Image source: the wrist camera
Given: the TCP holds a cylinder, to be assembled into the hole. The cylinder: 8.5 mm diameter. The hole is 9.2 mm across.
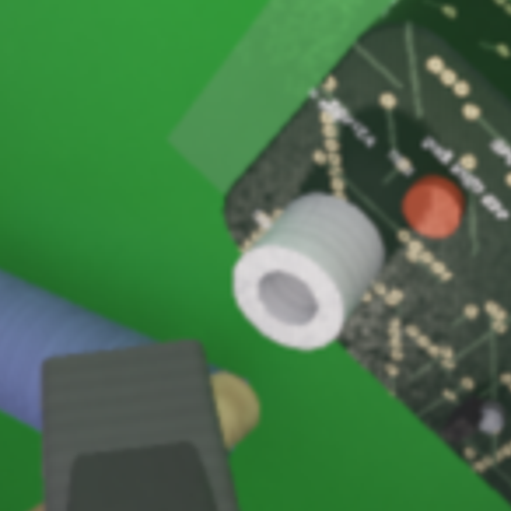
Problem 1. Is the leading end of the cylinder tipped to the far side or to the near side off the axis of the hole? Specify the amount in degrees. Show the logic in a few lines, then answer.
Leading end at (229, 403)
10 mm back along its center line: (183, 442)
If it were straight, that would be at (185, 456)
The difference has a component of 7.9 px to the near side
At about 4.8 px/mm, that's 7.9 / 4.8 = 1.6 mm
Its back end leans asin(1.6 / 10) = 9° that way, so its leading end points to the far side
Answer: 9° to the far side
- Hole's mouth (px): (287, 298)
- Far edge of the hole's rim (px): (272, 317)
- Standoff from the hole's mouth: 18.7 mm
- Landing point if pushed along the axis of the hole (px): (299, 316)
